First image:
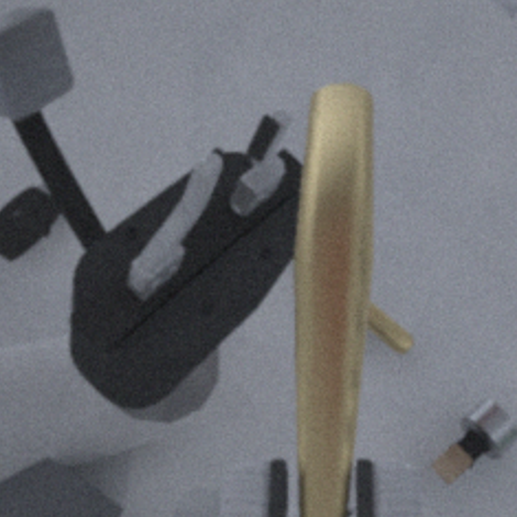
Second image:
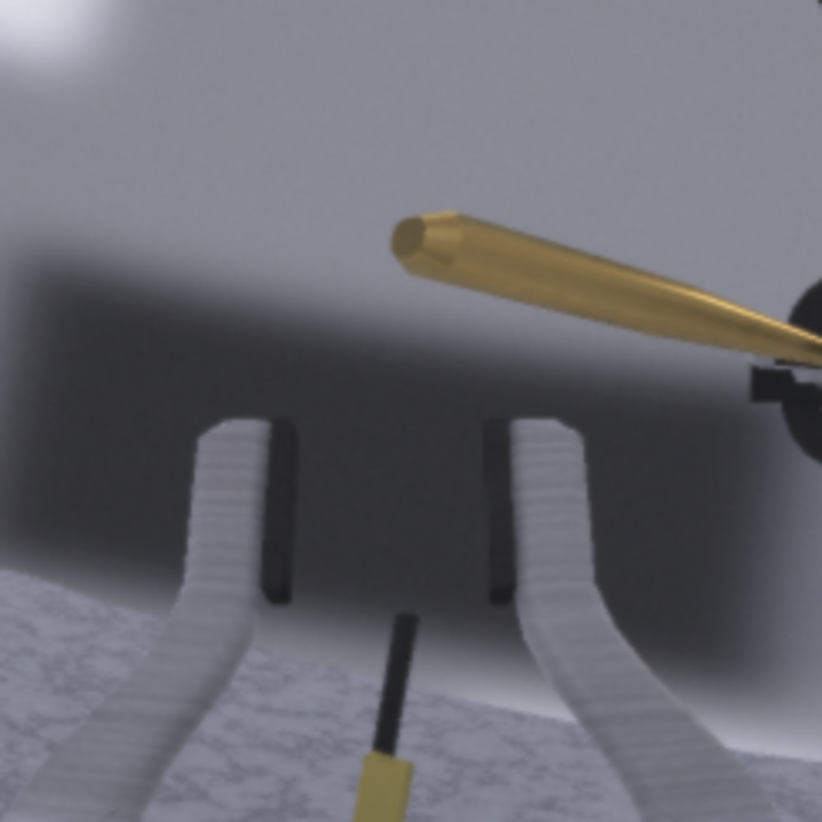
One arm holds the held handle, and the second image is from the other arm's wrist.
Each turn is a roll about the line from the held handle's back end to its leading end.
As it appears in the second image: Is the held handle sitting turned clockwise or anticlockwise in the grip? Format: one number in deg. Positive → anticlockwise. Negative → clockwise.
-4
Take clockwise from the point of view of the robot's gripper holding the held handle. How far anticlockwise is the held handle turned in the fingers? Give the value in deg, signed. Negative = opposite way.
+4
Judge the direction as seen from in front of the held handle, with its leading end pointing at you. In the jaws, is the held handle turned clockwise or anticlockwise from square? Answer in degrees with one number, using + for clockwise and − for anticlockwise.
+4
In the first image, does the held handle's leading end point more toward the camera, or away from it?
away
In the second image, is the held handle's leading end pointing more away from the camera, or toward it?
toward
